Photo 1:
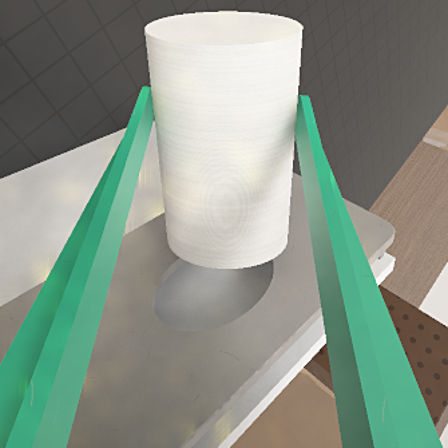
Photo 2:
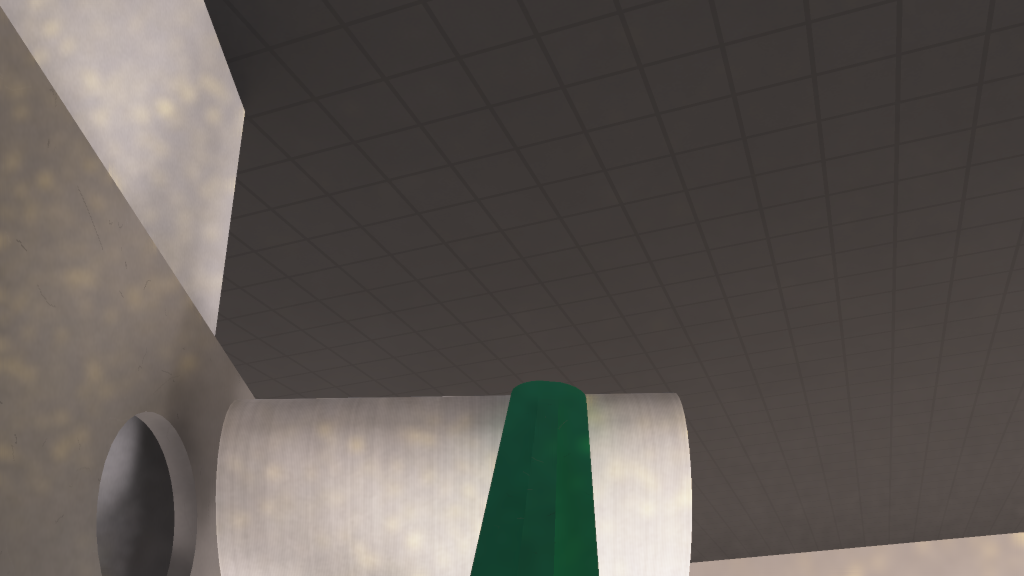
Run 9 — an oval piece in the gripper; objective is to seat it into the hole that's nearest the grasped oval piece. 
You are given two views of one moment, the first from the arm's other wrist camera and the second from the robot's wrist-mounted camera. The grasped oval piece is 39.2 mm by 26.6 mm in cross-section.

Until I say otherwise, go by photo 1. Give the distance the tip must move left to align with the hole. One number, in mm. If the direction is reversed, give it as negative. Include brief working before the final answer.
Tip at [227, 237], hole at [215, 279]
Gap along the axis ≈ 11.3 mm
Pushed straight in, it lands at [227, 262]
Its miss has a component of 12.2 px right
Scale that way ≈ 3.0 px/mm
Offset = 12.2 / 3.0 = 4.1 mm
Answer: 4.1

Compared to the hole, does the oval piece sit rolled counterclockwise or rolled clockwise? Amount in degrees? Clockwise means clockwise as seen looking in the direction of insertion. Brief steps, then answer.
Across its tip, its midline runs from [168, 237] to [286, 237]
Matched to the hole, that would run from [181, 270] to [266, 209]
So it's rolled about 46° clockwise
Answer: 46 deg clockwise

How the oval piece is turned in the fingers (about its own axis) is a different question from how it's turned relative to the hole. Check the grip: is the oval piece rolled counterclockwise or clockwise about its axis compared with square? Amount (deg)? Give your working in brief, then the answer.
Across its tip, its midline runs from [168, 237] to [286, 237]
Square in the fingers, that would run from [168, 237] to [286, 237]
So it's rolled about 0°
Answer: 0 deg

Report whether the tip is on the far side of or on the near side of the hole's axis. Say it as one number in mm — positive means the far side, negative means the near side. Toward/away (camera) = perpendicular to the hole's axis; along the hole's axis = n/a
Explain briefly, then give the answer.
Photo 1: tip at [227, 237], hole at [215, 279]
Photo 2: tip at [242, 514], hole at [154, 520]
Let g be the gap along the axis, d the offset away from photo 1's camera, and s the offset to the right in photo 1
s ≈ 4.1 mm
In photo 1 it looks 12.9 mm out along the axis: 0.67 g + 0.74 d - 0.01 s = 12.9
In photo 2 it looks 13.4 mm out along the axis: 0.95 g + 0.27 d + 0.18 s = 13.4
Solving: g = 11.3 mm, d = 7.3 mm
Answer: 7.3

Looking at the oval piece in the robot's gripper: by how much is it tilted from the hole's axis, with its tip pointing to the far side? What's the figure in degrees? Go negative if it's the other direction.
1

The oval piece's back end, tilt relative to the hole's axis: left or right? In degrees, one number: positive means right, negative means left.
0
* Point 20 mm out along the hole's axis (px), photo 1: [214, 233]
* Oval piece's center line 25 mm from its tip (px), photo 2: [395, 511]
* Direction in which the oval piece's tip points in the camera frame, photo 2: [-1.00, 0.01, -0.02]
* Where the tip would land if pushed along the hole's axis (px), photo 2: [172, 515]
